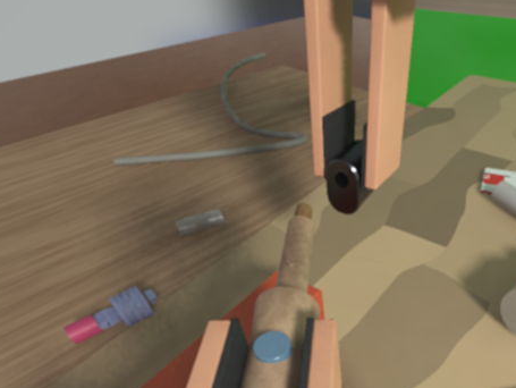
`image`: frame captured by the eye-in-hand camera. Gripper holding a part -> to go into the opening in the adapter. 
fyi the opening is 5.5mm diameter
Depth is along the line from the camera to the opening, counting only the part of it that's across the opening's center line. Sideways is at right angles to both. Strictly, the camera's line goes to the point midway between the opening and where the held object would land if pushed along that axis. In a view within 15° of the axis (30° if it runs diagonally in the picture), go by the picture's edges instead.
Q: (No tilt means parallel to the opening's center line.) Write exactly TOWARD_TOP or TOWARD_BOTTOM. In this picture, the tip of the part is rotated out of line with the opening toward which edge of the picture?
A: TOWARD_TOP
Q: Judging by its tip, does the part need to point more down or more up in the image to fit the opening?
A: down
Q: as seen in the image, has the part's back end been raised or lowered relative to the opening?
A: it's been lowered.
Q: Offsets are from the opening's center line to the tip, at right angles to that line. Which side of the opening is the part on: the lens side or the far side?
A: the lens side
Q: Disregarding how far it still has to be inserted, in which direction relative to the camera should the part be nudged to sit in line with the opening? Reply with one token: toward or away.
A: away
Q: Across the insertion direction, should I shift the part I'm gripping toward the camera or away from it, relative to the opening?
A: I should shift it away from the camera.
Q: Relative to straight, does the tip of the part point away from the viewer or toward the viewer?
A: away
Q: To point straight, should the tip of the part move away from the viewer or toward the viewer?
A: toward
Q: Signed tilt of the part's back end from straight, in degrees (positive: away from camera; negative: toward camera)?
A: -19°
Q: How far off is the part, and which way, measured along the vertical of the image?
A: 1.6 mm toward the top
